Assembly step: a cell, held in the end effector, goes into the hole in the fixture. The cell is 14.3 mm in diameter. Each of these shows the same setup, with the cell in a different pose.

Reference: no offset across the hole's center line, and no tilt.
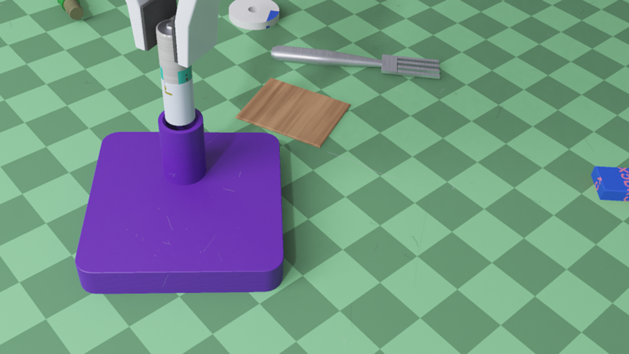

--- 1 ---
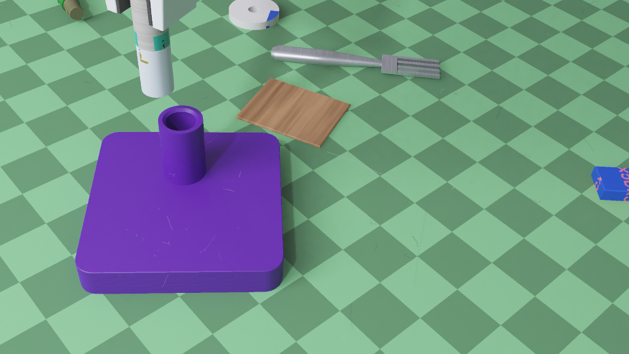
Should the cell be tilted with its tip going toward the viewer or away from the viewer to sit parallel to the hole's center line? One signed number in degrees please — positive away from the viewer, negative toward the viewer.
0.0
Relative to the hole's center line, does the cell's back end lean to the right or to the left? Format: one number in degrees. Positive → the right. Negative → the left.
0.0
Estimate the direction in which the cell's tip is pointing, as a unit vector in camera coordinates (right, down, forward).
[-0.06, 0.72, 0.69]
